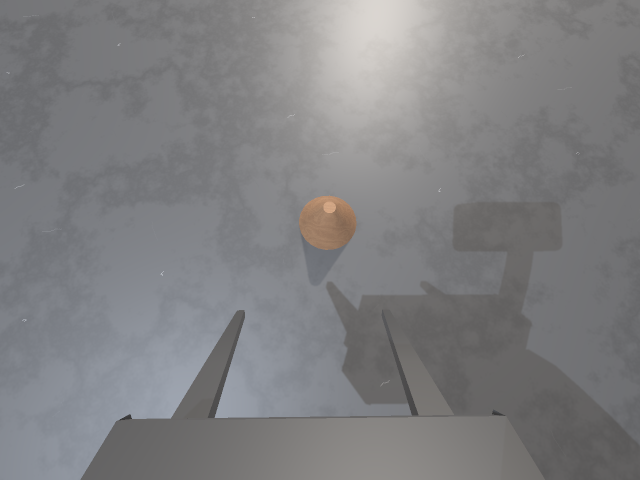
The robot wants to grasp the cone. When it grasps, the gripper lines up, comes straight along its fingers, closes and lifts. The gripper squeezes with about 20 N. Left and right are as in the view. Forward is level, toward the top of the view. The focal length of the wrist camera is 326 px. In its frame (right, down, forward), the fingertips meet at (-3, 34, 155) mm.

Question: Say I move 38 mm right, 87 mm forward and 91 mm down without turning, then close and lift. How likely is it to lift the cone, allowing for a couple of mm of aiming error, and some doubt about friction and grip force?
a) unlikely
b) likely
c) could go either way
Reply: a

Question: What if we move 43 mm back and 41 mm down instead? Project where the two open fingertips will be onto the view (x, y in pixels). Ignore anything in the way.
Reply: (254, 397) and (371, 396)

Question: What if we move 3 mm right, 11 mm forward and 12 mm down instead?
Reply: (256, 292) and (382, 291)

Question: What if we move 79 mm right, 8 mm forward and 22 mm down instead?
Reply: (398, 300) and (515, 300)

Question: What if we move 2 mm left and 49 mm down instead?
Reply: (257, 318) and (363, 318)
